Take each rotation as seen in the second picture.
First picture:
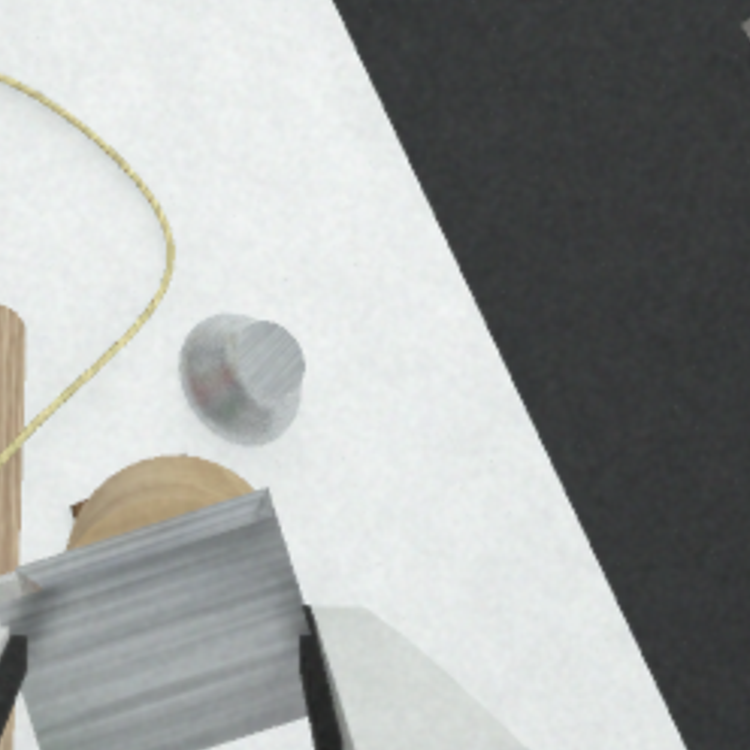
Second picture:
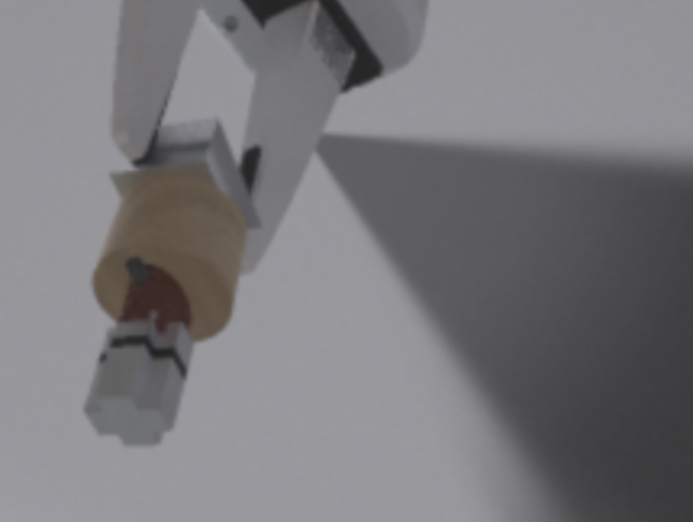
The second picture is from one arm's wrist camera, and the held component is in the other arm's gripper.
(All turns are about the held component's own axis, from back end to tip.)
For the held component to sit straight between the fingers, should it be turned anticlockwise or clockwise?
Anticlockwise
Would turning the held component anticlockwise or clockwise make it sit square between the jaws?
Anticlockwise
